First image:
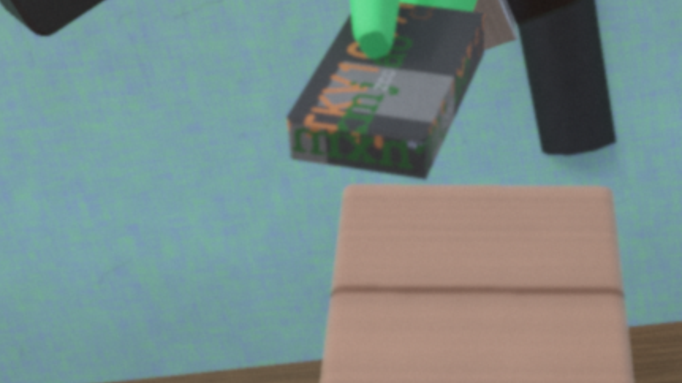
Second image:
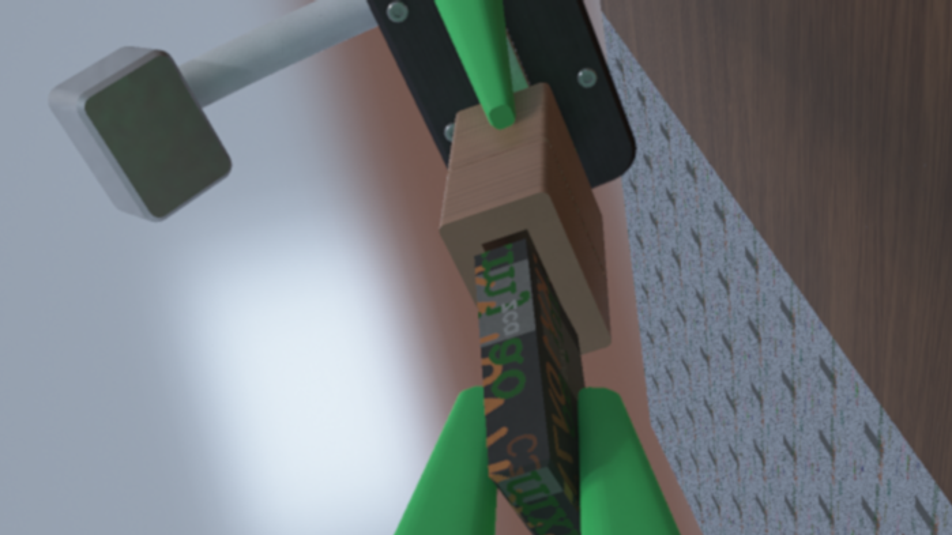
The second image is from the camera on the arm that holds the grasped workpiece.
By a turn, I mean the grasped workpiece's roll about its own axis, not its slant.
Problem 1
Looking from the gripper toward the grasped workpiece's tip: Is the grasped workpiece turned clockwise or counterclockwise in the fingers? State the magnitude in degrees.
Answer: 21° counterclockwise
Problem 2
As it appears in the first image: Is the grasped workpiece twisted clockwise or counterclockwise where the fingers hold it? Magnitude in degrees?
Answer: 21° clockwise
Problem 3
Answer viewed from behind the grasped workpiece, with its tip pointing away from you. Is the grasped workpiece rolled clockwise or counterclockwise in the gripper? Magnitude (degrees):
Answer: 21° counterclockwise
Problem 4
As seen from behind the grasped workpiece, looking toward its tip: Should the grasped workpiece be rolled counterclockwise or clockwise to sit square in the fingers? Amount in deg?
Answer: 21° clockwise
